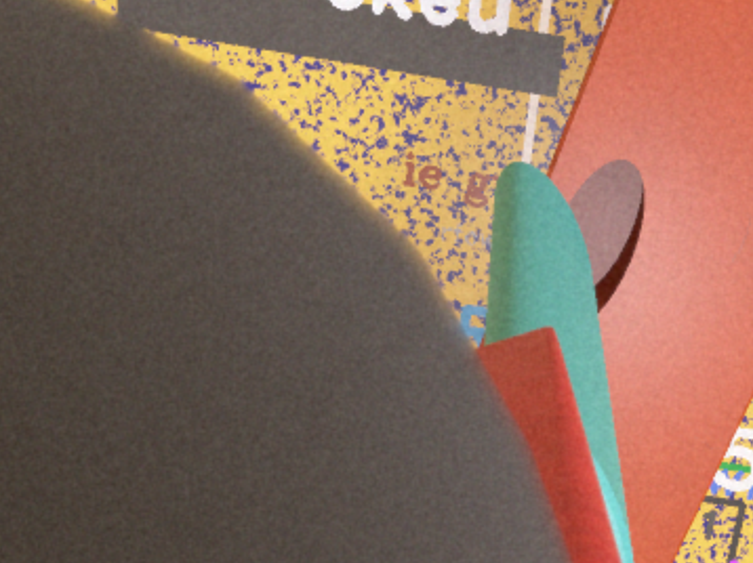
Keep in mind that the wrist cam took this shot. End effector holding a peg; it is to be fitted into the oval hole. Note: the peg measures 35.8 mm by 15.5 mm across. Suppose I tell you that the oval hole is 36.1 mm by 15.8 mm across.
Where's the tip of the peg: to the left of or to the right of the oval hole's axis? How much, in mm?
left, 8.8 mm

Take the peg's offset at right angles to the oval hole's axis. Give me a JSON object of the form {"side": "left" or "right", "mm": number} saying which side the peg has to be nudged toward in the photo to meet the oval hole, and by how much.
{"side": "right", "mm": 8.8}

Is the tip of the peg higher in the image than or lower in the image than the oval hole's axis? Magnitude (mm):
higher, 1.3 mm

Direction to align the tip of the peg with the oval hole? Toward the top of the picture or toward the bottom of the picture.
down

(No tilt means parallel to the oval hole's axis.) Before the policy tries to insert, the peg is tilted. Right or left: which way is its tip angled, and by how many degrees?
Left, 4 degrees

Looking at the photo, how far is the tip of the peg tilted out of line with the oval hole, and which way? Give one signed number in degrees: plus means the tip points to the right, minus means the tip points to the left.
-4°

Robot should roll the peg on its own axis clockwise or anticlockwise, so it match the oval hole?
clockwise

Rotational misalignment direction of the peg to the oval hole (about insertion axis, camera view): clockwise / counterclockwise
counterclockwise

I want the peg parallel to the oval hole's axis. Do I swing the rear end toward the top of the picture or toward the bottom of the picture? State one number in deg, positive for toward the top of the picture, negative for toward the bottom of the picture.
+6

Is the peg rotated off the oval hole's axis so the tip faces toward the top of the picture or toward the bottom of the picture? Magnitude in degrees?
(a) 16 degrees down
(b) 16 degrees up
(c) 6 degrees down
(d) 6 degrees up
d
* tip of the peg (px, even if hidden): (544, 250)
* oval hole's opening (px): (592, 247)
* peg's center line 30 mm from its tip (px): (547, 308)
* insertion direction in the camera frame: [0.02, -0.38, 0.93]
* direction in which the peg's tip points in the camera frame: [-0.06, -0.47, 0.88]
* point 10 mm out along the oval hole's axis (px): (591, 260)

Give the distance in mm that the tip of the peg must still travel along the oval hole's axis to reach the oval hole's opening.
Unclear when looking along the axis: about 0 to 18 mm. A look from the side would help.
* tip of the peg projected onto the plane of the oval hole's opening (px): (547, 240)
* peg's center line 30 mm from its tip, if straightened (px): (533, 292)
